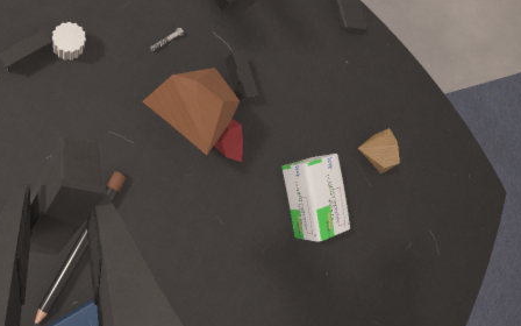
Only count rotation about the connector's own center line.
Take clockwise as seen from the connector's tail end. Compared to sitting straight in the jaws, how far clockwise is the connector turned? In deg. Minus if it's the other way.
18.1

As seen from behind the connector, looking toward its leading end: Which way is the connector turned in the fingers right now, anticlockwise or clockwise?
clockwise
